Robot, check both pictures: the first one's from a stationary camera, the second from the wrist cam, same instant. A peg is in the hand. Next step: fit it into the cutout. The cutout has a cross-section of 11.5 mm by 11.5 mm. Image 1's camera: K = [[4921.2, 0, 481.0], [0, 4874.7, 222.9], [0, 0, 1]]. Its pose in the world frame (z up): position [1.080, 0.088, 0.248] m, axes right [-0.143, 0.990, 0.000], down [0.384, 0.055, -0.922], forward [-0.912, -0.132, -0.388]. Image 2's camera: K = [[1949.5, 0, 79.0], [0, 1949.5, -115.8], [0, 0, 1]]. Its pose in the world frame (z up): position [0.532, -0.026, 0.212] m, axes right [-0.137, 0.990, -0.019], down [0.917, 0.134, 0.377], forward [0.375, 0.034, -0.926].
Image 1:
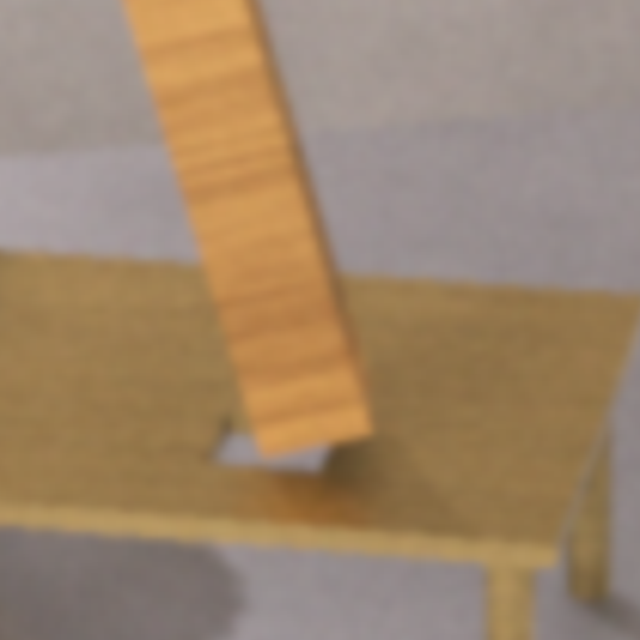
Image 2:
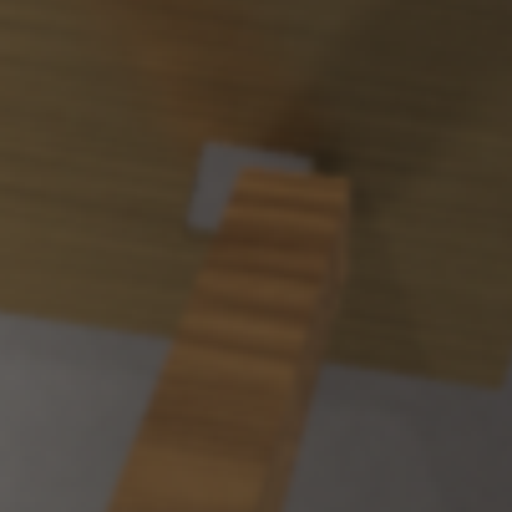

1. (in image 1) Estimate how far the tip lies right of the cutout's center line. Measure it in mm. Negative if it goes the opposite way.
5
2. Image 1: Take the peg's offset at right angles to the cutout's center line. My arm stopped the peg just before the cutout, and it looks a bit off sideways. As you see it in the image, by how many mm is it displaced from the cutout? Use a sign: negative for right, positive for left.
-5 mm
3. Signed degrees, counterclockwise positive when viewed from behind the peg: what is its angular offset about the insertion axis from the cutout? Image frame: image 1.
+11
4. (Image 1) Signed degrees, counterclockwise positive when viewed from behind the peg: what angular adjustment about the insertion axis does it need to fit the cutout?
-11
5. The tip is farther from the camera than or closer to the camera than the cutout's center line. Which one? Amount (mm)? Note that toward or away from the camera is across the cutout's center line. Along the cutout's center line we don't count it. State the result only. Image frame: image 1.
closer, 1 mm
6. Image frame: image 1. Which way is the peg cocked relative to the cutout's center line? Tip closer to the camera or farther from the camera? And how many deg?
closer, 1 degree
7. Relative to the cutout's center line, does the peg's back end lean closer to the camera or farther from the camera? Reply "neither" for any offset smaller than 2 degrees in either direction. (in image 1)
neither
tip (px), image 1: x=318, y=422
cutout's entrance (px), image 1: x=273, y=440
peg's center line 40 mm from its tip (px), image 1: x=212, y=66
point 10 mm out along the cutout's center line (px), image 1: x=271, y=351
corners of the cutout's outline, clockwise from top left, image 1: x=230, y=413, x=340, y=421, x=317, y=469, x=204, y=460
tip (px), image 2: x=294, y=220
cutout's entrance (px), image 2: x=248, y=199
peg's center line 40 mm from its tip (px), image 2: x=216, y=458
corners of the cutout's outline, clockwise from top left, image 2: x=205, y=143, x=313, y=161, x=290, y=254, x=184, y=237
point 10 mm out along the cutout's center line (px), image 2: x=254, y=252
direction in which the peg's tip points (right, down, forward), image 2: [0.27, -0.36, 0.90]
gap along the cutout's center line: 2 mm
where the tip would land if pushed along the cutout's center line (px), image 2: x=292, y=207
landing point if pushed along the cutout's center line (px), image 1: x=318, y=444
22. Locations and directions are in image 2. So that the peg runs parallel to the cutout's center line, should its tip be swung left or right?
left
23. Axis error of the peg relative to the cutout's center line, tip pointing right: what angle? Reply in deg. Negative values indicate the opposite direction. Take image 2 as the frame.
14
